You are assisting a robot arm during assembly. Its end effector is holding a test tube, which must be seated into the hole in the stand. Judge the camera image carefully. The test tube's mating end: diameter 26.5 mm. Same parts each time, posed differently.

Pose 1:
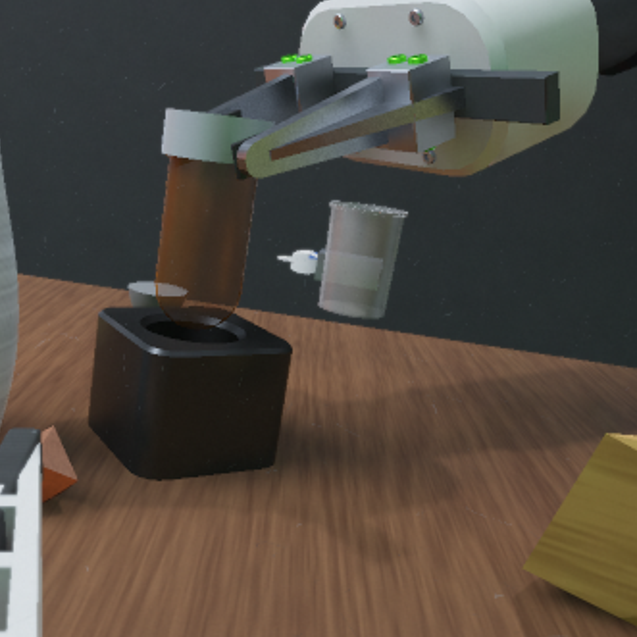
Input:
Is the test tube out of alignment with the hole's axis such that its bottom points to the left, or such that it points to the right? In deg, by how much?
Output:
0 degrees

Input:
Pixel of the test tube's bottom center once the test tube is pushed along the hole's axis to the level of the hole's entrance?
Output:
(192, 329)

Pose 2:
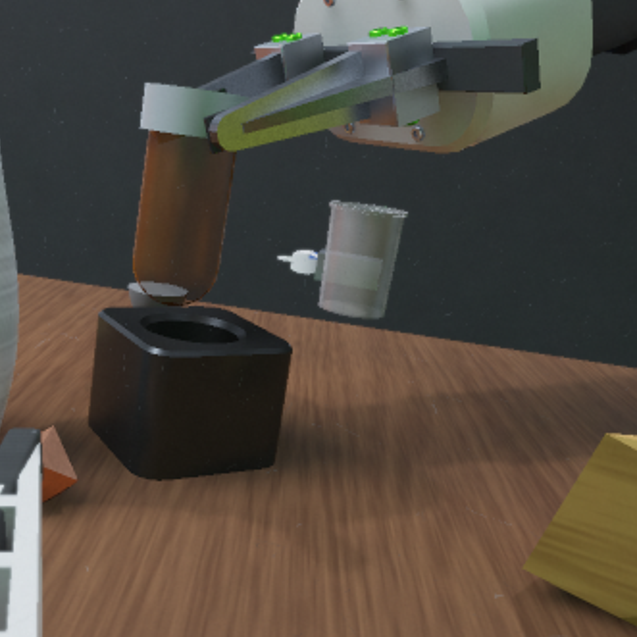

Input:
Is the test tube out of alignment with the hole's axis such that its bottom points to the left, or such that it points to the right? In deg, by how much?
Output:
left, 1 degree

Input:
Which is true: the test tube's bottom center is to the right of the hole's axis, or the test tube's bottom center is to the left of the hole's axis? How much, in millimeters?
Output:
left, 7.8 mm

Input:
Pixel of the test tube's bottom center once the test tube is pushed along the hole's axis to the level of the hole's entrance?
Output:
(167, 325)

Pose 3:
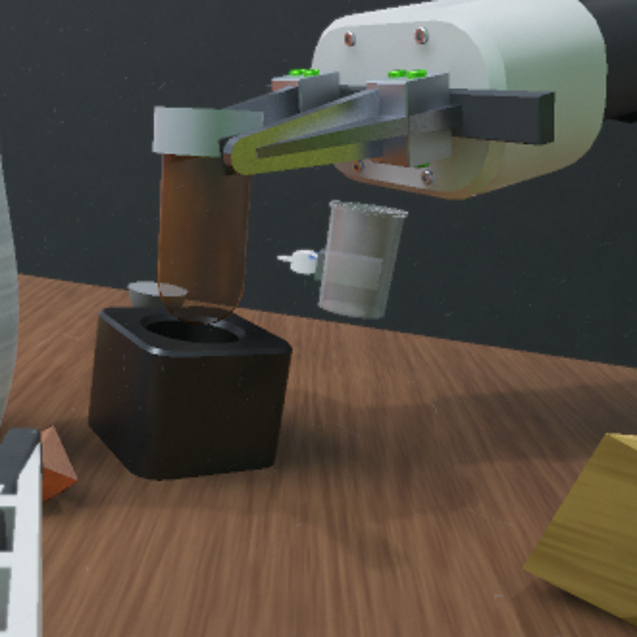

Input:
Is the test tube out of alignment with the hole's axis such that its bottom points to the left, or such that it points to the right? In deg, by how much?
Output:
right, 4 degrees

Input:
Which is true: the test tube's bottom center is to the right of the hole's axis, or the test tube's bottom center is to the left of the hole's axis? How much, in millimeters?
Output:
right, 1.6 mm

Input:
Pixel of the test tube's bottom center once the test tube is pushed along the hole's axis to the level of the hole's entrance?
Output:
(198, 329)

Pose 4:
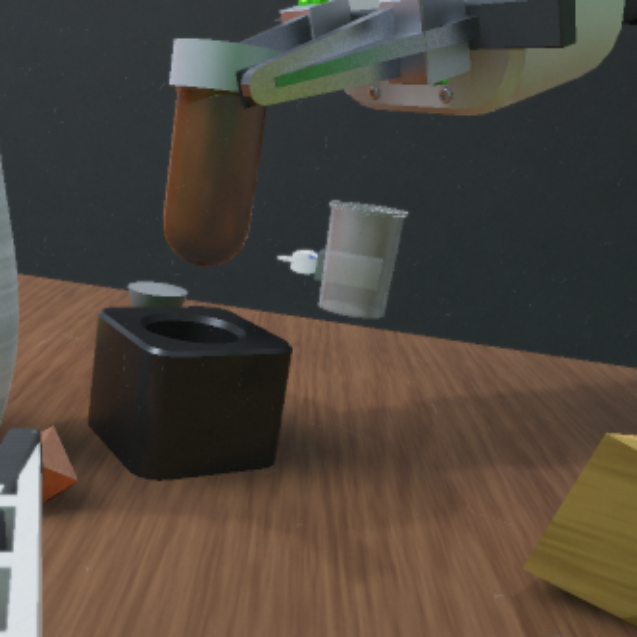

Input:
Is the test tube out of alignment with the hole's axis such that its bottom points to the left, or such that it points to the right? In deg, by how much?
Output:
0 degrees

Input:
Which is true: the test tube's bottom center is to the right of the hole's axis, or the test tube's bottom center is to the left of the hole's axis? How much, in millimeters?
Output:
0.0 mm

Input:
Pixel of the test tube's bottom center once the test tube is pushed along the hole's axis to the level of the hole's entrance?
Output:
(193, 327)
